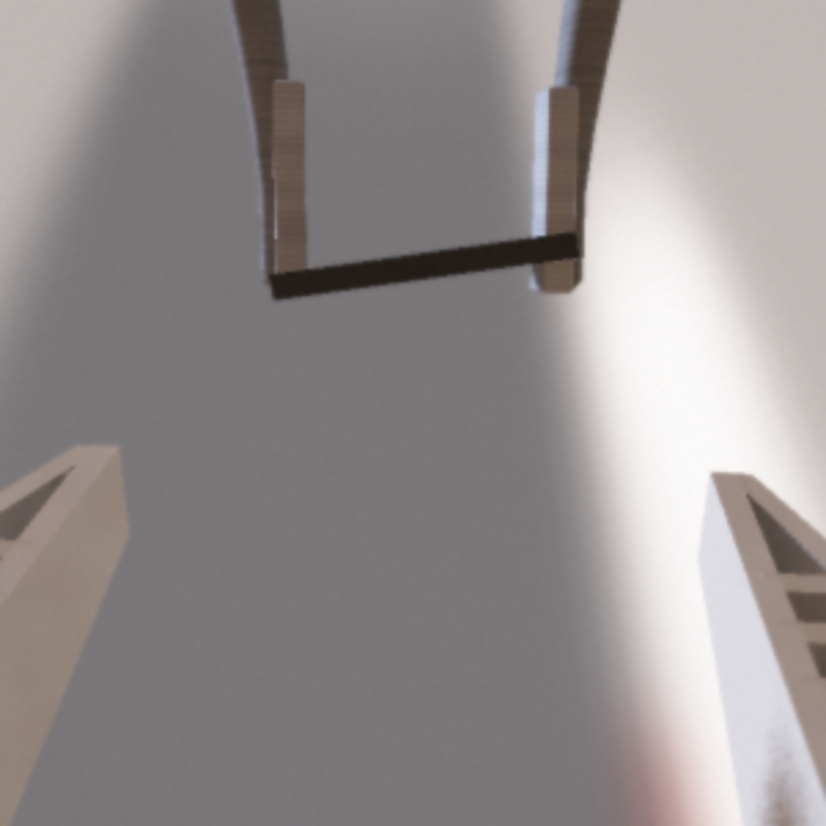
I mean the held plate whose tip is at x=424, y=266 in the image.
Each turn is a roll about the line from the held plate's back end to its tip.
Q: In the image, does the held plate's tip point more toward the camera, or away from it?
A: toward
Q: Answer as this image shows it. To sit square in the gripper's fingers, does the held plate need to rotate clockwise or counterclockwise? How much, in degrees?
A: clockwise, 8 degrees
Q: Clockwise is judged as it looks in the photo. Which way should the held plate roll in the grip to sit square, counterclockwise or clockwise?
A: clockwise
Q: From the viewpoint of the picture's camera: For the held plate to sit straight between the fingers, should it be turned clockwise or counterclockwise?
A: clockwise
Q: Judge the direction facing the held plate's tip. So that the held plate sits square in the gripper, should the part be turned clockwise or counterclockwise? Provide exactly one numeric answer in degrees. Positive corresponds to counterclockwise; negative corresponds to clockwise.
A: -8
